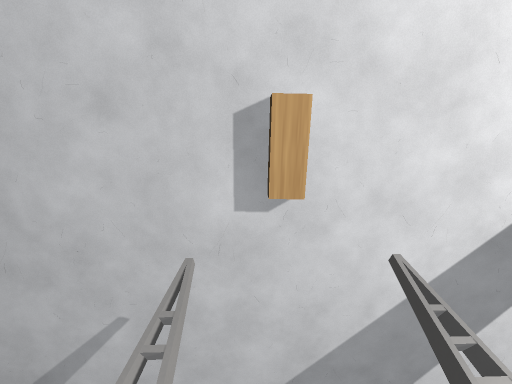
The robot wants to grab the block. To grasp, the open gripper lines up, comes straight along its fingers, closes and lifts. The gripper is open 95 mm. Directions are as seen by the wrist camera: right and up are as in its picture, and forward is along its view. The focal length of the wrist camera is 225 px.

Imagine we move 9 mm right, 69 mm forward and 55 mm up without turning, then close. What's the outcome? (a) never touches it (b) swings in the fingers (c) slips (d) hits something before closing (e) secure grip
e

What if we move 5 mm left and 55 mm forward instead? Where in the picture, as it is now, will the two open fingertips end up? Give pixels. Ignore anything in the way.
(208, 237) and (339, 235)

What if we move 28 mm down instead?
(194, 319) and (390, 314)

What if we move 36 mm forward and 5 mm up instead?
(209, 235) and (357, 232)

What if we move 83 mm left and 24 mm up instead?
(22, 211) and (220, 208)

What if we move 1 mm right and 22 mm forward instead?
(207, 249) and (370, 246)

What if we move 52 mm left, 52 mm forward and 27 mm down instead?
(140, 276) and (274, 273)
